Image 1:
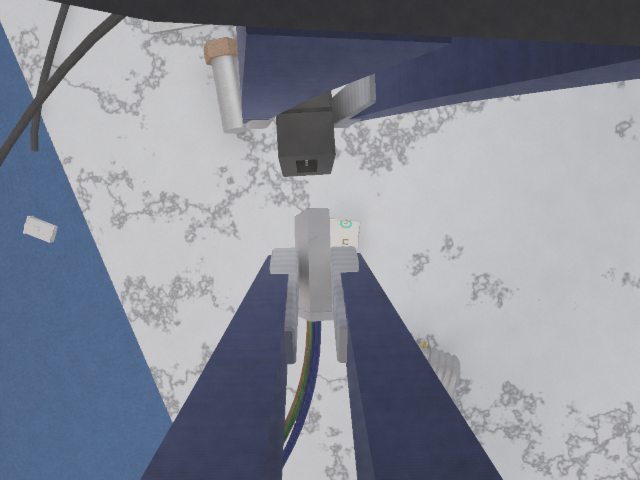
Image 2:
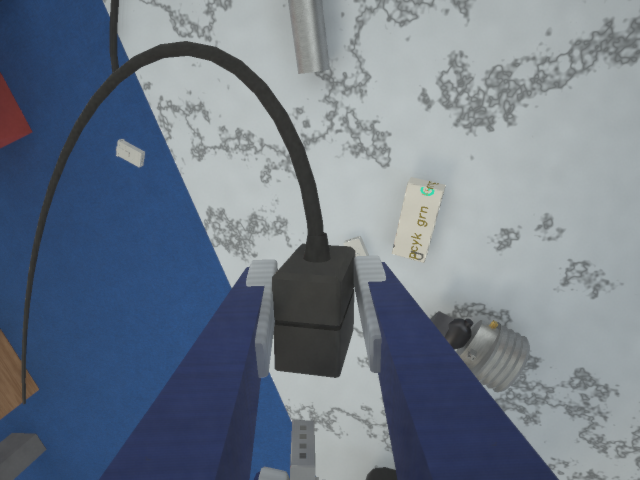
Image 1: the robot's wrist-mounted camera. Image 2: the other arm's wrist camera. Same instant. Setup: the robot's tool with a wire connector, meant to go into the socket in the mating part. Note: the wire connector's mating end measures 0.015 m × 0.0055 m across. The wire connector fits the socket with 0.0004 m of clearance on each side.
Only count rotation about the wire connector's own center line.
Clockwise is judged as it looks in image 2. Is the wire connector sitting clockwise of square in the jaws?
No
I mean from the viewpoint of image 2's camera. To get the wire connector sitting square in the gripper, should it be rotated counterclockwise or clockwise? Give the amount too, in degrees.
Clockwise, 15°
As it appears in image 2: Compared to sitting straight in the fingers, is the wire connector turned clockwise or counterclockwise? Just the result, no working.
Counterclockwise
